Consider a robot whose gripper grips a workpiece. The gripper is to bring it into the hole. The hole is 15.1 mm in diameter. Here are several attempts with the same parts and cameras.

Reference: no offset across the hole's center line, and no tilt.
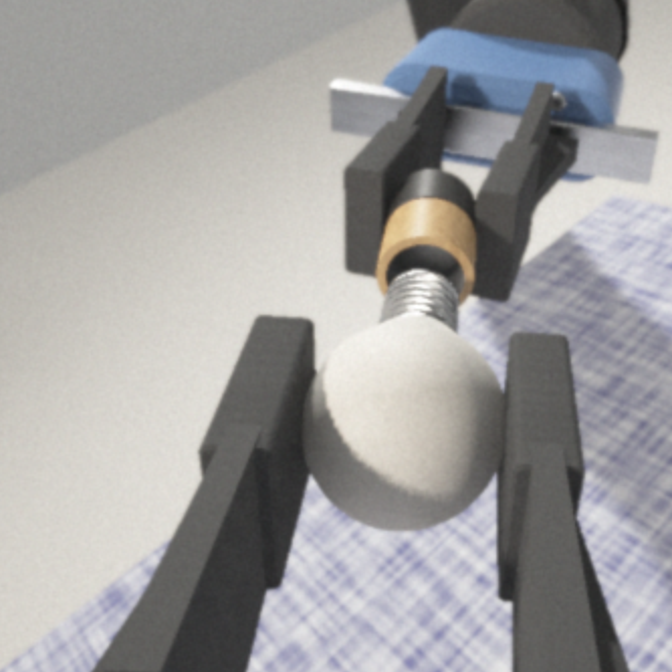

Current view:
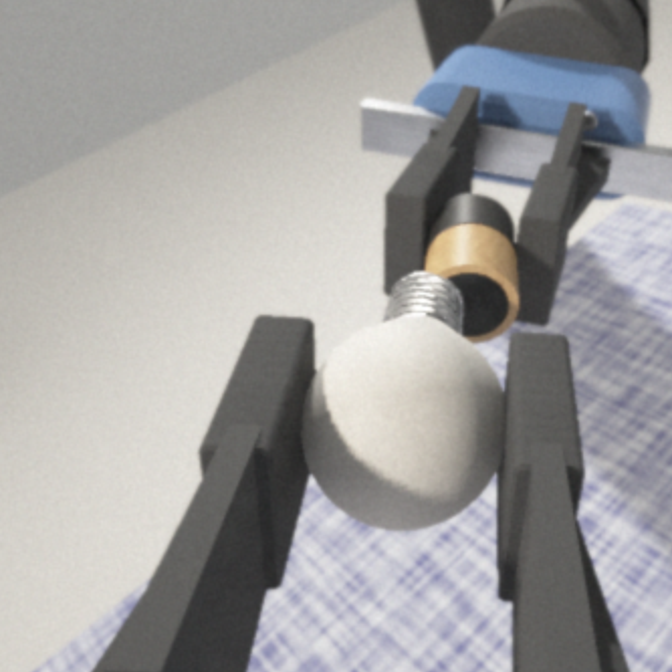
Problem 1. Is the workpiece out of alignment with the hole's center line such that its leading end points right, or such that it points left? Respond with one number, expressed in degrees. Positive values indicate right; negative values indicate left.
+1.2
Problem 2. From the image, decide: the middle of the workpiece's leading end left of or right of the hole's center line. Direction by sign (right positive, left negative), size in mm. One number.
-8.2
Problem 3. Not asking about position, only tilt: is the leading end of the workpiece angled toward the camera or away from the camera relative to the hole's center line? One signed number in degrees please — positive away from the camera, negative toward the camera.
+1.0
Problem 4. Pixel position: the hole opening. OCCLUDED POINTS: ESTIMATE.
(469, 305)
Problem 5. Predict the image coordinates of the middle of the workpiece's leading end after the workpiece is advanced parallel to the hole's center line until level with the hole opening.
(427, 287)
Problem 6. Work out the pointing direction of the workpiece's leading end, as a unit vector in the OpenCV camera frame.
[0.02, -0.48, 0.88]

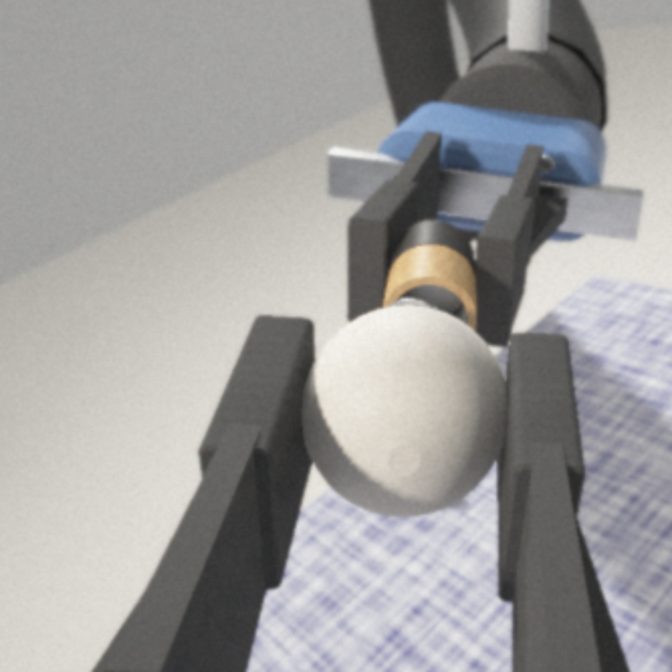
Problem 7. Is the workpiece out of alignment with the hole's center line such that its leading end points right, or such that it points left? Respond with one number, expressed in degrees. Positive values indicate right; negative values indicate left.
-1.5
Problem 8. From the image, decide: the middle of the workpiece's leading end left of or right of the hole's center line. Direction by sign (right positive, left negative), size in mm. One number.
-3.3
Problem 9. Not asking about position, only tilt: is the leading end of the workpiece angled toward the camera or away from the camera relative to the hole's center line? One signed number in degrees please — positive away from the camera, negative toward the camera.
+9.5
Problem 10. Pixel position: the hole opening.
(429, 318)
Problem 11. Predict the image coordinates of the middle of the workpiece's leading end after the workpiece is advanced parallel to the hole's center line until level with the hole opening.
(413, 309)
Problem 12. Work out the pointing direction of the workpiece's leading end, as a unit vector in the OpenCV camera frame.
[-0.08, -0.24, 0.97]
